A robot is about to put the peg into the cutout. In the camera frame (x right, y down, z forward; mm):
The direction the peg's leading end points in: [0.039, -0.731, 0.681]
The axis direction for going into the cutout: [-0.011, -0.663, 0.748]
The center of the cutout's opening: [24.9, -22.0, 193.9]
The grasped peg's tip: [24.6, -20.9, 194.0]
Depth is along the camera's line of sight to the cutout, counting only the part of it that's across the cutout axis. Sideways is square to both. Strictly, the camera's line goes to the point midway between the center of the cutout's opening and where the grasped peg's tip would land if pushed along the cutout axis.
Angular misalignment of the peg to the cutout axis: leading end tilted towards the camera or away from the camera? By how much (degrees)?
5° towards

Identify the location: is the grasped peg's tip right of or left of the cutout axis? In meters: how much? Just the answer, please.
0.001 m left

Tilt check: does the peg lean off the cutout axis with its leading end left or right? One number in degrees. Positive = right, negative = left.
4

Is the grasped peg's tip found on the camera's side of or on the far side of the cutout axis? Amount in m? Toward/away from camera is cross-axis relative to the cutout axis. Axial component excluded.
0.001 m to the far side
